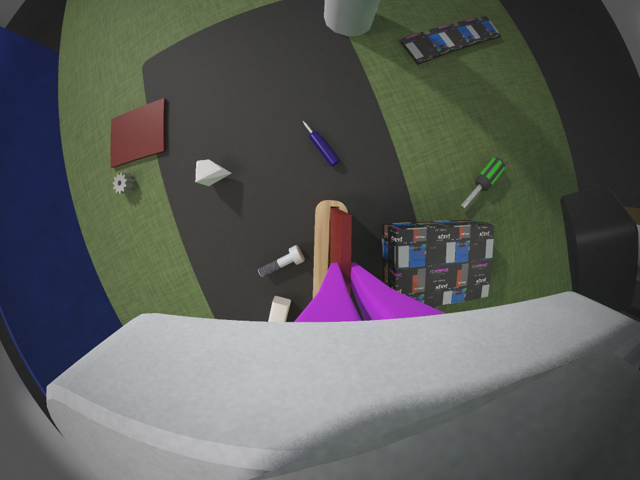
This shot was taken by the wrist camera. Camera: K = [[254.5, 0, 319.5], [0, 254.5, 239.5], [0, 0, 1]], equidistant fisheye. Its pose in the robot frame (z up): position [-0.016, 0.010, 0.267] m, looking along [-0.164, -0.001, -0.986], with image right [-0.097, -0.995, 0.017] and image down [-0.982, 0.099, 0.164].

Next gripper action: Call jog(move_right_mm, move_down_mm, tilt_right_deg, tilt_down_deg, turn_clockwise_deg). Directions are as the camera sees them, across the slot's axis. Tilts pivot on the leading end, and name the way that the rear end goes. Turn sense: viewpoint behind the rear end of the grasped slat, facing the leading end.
jog(0.3, 0.0, 0, 0, 2)

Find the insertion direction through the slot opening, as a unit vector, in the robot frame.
[0.00, 0.00, -1.00]

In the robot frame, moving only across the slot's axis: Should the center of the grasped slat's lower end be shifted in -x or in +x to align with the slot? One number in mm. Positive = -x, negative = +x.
0.1
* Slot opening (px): [333, 245]
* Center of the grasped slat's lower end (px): [333, 246]
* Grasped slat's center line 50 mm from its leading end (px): [338, 260]
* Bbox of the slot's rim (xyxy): [327, 206, 339, 282]
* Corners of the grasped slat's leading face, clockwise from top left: [330, 208], [336, 208], [336, 283], [330, 283]
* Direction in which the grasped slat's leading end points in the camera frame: [-0.02, -0.16, 0.99]
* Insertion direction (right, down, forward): [-0.02, -0.16, 0.99]

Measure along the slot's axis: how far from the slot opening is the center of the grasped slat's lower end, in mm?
Can't tell exactly from nearly end-on: about 0 to 10 mm. A look from the side would settle it.
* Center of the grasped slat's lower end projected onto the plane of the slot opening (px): [333, 245]
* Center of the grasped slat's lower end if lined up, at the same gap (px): [333, 246]
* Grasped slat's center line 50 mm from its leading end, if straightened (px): [338, 260]
